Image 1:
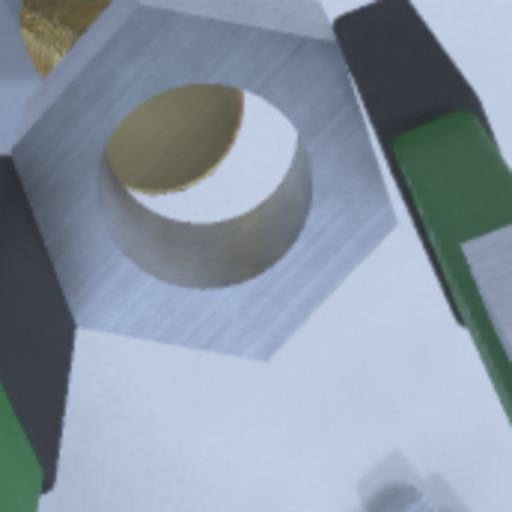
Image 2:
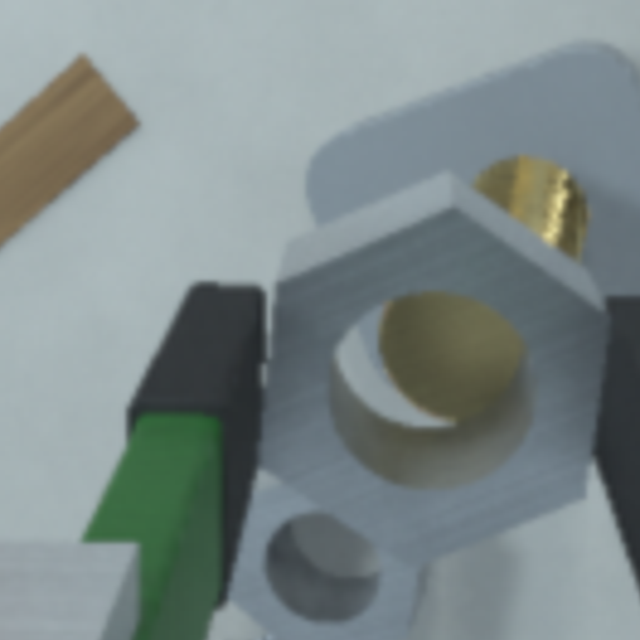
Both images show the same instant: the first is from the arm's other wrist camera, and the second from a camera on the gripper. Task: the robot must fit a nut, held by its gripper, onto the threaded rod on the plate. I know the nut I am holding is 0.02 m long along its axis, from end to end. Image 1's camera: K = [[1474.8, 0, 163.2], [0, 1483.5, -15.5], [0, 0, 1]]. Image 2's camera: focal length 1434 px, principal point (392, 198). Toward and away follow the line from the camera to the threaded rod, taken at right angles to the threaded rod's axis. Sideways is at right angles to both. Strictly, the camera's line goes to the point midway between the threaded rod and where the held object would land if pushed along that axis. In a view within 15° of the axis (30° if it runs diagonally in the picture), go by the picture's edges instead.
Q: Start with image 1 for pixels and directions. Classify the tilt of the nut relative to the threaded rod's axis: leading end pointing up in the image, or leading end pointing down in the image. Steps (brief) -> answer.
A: Leading end at (201, 131)
20 mm back along its center line: (204, 186)
If it were straight, that would be at (237, 172)
The difference has a component of 13.9 px down in the image
At about 8.72 px/mm, that's 13.9 / 8.72 = 1.6 mm
Its rear end leans asin(1.6 / 20) = 5° that way, so its leading end points up in the image
So: up
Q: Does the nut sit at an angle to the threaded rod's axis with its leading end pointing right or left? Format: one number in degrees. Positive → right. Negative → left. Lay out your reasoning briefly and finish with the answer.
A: Leading end at (201, 131)
20 mm back along its center line: (204, 186)
If it were straight, that would be at (237, 172)
The difference has a component of 31.3 px left
At about 8.71 px/mm, that's 31.3 / 8.71 = 3.6 mm
Its rear end leans asin(3.6 / 20) = 10° that way, so its leading end points right
So: 10
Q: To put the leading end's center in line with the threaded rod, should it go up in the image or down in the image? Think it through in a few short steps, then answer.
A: Leading end at (201, 131), threaded rod at (159, 108)
Gap along the axis ≈ 7.5 mm
Pushed straight on, it lands at (189, 118)
Its miss has a component of 10.7 px down in the image
Scale that way ≈ 7.57 px/mm
Offset = 10.7 / 7.57 = 1.4 mm
So: up
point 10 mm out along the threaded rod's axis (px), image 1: (173, 126)
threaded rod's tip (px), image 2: (460, 344)
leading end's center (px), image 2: (428, 338)
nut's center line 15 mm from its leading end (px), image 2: (431, 377)
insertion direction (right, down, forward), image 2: [0.20, -0.20, 0.96]
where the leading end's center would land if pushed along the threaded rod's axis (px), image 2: (438, 321)
